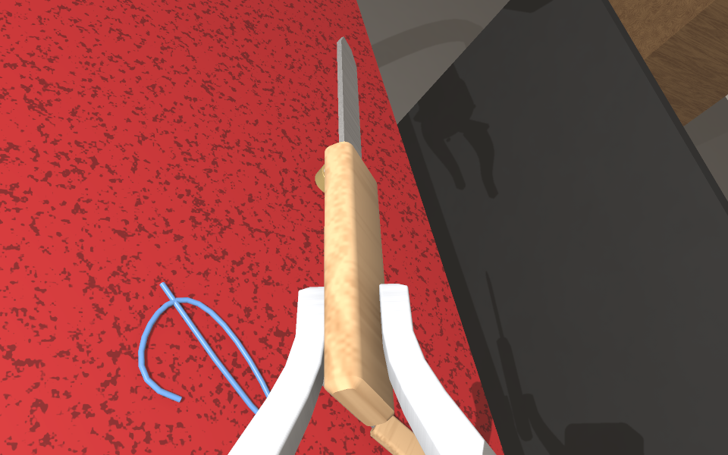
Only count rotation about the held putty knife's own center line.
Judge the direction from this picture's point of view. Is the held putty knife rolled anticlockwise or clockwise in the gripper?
Anticlockwise
